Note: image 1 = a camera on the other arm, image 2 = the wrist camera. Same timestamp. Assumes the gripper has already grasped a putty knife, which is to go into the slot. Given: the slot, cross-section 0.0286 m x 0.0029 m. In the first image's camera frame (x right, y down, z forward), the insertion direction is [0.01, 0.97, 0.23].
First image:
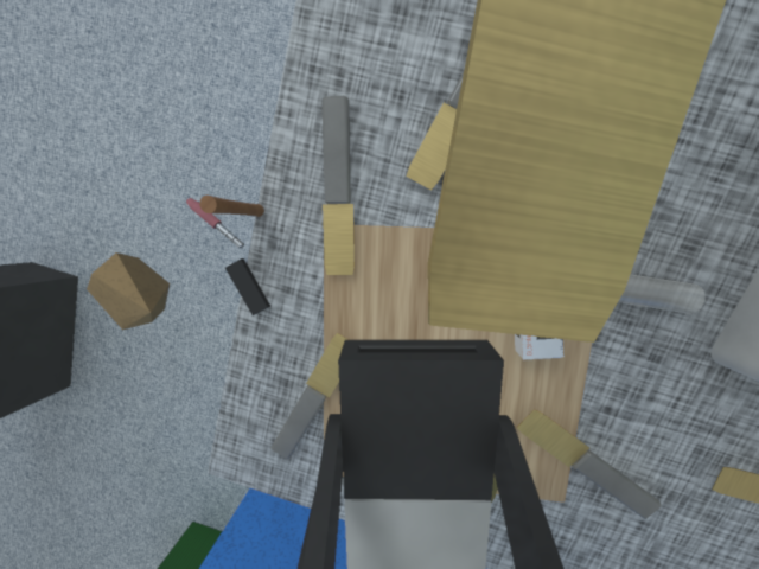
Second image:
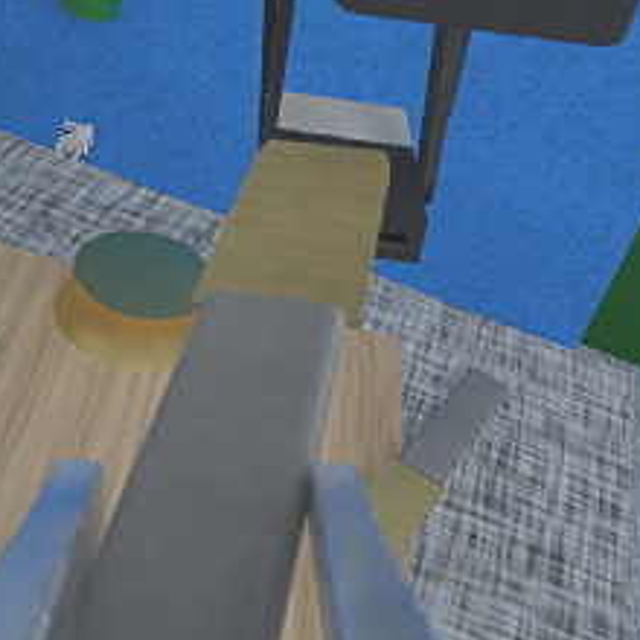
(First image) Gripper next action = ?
Tilt the putty knife's back end 9° to the left, pivoting on its tip. Turn it 7° clockwise, as seen from its back end. Move the putty knife 0.0162 m to the left and 0.0265 m further from the camera. Then push it straight in.
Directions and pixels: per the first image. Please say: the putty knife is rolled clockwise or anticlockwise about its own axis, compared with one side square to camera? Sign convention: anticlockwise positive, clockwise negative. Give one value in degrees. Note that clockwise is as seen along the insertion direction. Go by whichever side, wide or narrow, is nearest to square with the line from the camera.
+34
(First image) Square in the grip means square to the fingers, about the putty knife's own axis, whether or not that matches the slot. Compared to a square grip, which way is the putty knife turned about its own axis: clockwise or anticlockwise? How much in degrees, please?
0°
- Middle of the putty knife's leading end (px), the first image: [513, 333]
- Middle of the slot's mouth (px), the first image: [418, 349]
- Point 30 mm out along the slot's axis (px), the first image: [420, 224]
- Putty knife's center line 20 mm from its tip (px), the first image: [554, 182]
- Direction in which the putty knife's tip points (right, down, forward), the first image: [-0.15, 0.96, 0.23]
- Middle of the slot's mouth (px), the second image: [344, 232]
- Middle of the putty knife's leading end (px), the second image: [327, 147]
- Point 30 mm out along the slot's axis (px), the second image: [350, 306]
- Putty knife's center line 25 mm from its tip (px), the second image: [309, 202]
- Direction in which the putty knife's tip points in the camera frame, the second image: [0.18, -0.49, 0.85]
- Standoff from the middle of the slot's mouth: 0.0162 m
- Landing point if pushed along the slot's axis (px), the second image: [325, 113]
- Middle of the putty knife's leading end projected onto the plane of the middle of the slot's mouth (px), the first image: [503, 434]
